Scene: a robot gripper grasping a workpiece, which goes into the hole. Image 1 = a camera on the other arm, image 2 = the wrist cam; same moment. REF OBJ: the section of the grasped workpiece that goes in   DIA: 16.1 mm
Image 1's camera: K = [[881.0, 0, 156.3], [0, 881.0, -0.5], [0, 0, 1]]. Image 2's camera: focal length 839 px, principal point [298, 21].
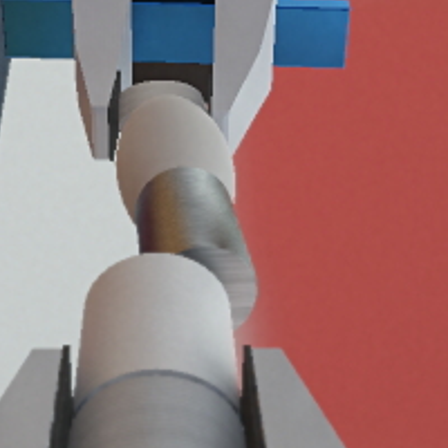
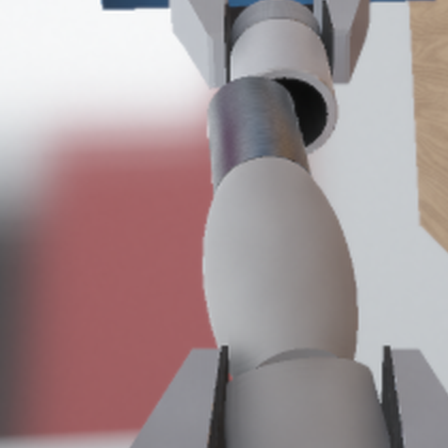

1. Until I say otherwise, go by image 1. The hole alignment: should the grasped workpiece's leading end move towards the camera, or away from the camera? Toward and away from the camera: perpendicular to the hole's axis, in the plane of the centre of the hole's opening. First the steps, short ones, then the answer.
Image 1: tip at [202, 295], hole at [156, 312]
Image 2: tip at [250, 111], hole at [284, 116]
Let g be the gap along the axis, d the offset away from image 1's camera, and s the offset to the right in image 1
s ≈ 6.4 mm
In image 1 it looks 2.2 mm out along the axis: 0.64 g - 0.77 d + 0.03 s = 2.2
In image 2 it looks -1.6 mm out along the axis: 0.52 g + 0.85 d - 0.1 s = -1.6
Solving: g = 1.0 mm, d = -1.8 mm
Final answer: Away

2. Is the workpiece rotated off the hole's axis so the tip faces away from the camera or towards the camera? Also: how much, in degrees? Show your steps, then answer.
Tip at [202, 295]
50 mm back along its center line: [168, 143]
If it were straight, that would be at [189, 125]
The difference has a component of 17.3 px away from the camera
At about 4.59 px/mm, that's 17.3 / 4.59 = 3.8 mm
Its back end leans asin(3.8 / 50) = 4° that way, so its tip points towards the camera
Final answer: 4° towards

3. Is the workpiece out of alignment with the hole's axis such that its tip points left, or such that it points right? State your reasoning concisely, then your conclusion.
Tip at [202, 295]
50 mm back along its center line: [168, 143]
If it were straight, that would be at [189, 125]
The difference has a component of 21.1 px left
At about 5.17 px/mm, that's 21.1 / 5.17 = 4.1 mm
Its back end leans asin(4.1 / 50) = 5° that way, so its tip points right
Final answer: Right
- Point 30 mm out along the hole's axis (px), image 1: [156, 194]
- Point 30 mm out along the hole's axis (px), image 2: [295, 216]
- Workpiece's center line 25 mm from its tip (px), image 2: [266, 201]
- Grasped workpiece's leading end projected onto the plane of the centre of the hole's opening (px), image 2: [250, 108]
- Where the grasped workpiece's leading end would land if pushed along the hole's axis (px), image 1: [202, 300]

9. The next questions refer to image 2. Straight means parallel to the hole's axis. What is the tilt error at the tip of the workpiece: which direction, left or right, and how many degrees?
Left, 4°

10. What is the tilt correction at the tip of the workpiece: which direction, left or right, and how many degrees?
Right, 4°
